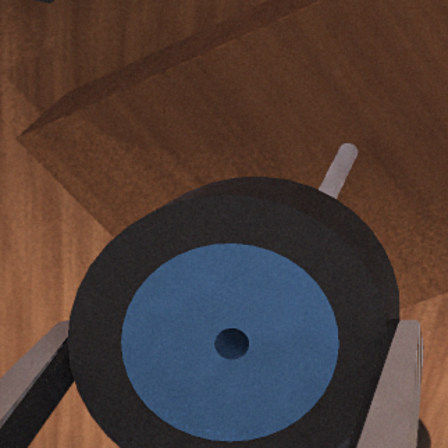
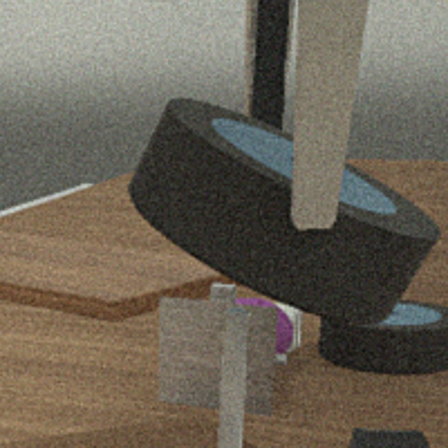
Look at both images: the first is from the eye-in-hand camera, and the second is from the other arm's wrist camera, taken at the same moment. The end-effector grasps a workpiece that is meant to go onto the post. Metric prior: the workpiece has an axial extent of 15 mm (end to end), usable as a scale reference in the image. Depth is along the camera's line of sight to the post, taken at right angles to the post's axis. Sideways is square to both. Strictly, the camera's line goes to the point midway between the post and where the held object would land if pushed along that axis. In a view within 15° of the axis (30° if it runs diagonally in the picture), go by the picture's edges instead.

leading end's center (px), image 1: [260, 309]
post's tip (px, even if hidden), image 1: [284, 281]
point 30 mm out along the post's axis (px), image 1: [216, 418]
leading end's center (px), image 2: [256, 250]
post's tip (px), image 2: [236, 310]
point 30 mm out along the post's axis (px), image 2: [246, 119]
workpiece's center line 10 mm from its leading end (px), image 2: [287, 194]
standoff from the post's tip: 10 mm
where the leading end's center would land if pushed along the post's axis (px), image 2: [252, 310]
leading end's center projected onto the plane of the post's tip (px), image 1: [280, 270]
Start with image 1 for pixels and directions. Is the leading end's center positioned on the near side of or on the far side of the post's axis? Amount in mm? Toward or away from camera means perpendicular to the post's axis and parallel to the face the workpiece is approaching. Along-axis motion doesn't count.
near side, 2 mm
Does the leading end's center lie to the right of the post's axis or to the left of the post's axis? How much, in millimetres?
left, 1 mm
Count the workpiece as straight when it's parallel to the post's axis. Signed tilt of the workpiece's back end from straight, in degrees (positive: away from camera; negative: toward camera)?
-25°
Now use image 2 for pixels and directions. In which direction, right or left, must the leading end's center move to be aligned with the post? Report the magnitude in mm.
left, 3 mm
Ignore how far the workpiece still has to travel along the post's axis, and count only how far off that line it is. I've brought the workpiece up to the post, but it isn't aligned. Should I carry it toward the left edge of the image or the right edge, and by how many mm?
The left edge, 3 mm
